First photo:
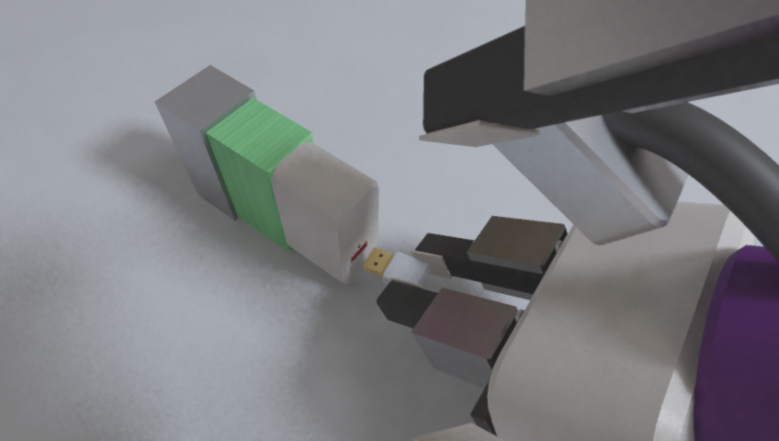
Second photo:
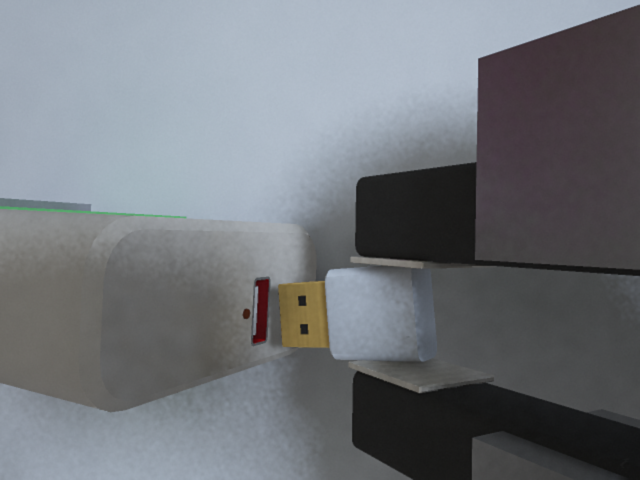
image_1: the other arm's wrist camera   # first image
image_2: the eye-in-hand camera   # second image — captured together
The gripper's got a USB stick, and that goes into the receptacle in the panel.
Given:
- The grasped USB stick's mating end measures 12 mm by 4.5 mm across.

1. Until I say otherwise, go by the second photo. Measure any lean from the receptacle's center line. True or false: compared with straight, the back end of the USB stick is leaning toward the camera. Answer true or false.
true
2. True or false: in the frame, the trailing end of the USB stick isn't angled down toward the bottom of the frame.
True
